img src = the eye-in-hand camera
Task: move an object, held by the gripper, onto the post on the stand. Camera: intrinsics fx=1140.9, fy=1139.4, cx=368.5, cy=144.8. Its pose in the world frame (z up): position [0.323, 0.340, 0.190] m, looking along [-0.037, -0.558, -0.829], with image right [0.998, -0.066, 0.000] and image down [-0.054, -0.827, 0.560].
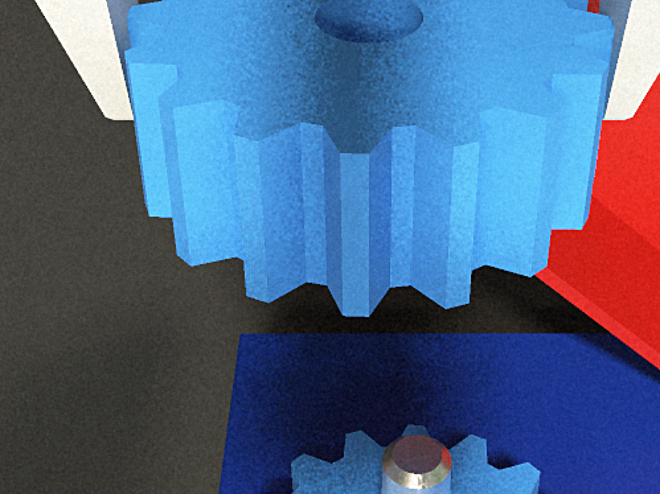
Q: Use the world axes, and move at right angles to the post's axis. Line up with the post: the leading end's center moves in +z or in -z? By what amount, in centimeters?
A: +z, 0.83 cm
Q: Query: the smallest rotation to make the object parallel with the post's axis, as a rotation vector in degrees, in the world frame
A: [0, 0, 0]
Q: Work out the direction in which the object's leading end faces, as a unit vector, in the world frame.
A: [-0.07, -1.00, 0.00]
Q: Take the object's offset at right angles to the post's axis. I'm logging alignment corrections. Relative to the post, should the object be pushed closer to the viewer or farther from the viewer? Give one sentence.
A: It should be pushed closer to the viewer.
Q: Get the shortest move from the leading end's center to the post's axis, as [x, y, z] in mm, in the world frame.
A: [6.4, -0.4, 8.3]
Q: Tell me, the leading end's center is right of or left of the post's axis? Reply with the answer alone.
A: Left
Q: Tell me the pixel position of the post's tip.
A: (417, 454)
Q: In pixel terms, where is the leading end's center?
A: (368, 164)
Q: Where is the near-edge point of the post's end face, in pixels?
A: (417, 474)
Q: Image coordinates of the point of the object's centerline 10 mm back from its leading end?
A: (368, 92)
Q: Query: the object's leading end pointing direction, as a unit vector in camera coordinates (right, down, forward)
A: [0.00, 0.83, 0.56]
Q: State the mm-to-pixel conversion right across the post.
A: 7.5
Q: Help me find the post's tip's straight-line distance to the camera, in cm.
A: 15.7 cm
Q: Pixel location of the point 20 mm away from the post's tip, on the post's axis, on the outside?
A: (420, 344)
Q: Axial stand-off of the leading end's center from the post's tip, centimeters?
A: 4.12 cm
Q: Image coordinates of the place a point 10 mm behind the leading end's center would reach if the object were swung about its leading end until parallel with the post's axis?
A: (368, 92)
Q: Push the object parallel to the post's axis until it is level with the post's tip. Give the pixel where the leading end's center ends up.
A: (368, 407)
